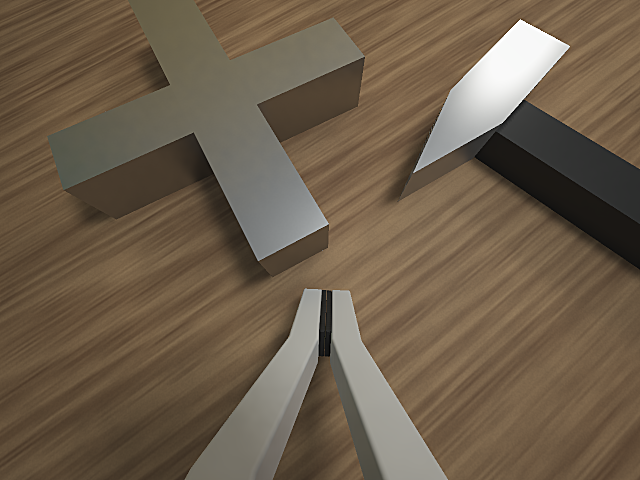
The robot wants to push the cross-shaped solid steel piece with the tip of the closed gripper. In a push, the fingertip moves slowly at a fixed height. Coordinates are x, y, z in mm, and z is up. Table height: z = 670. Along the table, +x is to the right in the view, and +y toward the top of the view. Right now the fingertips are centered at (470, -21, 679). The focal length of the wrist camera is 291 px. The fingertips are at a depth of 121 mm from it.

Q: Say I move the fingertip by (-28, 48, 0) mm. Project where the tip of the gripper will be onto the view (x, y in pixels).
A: (266, 197)

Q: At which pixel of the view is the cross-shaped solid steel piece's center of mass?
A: (224, 119)

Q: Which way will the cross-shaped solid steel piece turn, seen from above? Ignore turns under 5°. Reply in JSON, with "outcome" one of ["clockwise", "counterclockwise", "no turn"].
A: {"outcome": "no turn"}

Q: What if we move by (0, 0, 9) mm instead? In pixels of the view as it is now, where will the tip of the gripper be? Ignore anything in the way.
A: (326, 298)

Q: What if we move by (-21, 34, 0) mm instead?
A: (280, 224)
